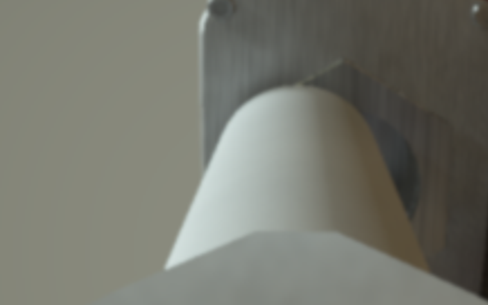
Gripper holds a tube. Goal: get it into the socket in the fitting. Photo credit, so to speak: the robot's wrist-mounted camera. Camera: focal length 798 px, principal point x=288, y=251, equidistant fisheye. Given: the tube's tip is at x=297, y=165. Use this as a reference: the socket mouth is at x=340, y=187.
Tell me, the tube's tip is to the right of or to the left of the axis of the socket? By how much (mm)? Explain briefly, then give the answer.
Leading end at x=297, y=165, socket at x=340, y=187
Gap along the axis ≈ 3.4 mm
Pushed straight in, it lands at x=297, y=162
Its miss has a component of 40.1 px left
Scale that way ≈ 4.13 px/mm
Offset = 40.1 / 4.13 = 9.7 mm
Answer: 9.7 mm left
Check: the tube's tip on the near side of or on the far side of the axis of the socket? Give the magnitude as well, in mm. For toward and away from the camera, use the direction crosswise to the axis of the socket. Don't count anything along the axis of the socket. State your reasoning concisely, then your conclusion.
Leading end at x=297, y=165, socket at x=340, y=187
Gap along the axis ≈ 3.4 mm
Pushed straight in, it lands at x=297, y=162
Its miss has a component of 30.5 px to the near side
Scale that way ≈ 3.97 px/mm
Offset = 30.5 / 3.97 = 7.7 mm
Answer: 7.7 mm to the near side
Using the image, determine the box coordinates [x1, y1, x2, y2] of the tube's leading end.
[217, 86, 378, 241]
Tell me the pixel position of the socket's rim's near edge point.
x=332, y=109
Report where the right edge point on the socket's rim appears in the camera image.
x=420, y=179
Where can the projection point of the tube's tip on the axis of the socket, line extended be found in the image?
x=341, y=192
